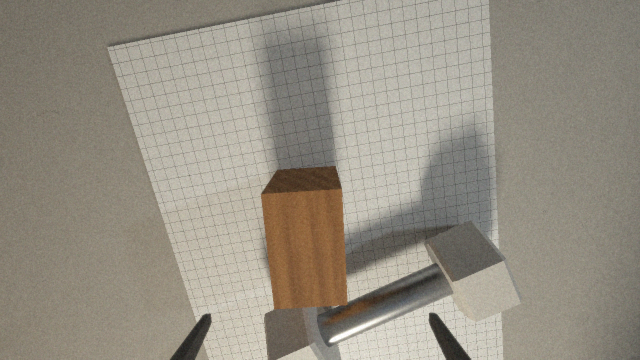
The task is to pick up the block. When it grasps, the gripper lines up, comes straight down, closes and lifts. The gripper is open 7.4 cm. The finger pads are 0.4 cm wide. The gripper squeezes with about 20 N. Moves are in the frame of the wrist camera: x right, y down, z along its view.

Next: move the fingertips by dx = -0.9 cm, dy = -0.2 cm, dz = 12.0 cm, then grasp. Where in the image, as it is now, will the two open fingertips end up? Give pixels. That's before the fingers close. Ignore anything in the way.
[257, 240] and [357, 240]

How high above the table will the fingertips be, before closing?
2.3 cm

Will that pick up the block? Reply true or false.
true

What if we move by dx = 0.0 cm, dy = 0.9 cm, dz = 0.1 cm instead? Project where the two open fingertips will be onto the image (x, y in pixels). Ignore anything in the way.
[211, 342] and [428, 341]

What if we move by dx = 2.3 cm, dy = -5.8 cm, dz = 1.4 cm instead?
[284, 150] and [475, 150]

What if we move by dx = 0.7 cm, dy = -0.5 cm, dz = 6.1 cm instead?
[264, 257] and [400, 256]

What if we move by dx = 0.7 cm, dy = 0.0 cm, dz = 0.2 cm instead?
[234, 314] and [447, 313]

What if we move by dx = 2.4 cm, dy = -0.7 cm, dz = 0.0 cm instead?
[280, 297] and [498, 296]

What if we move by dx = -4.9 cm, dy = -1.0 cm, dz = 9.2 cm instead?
[188, 237] and [302, 236]

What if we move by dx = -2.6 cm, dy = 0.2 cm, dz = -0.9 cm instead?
[116, 335] and [354, 334]

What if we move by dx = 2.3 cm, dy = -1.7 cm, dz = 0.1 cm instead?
[279, 267] and [495, 266]
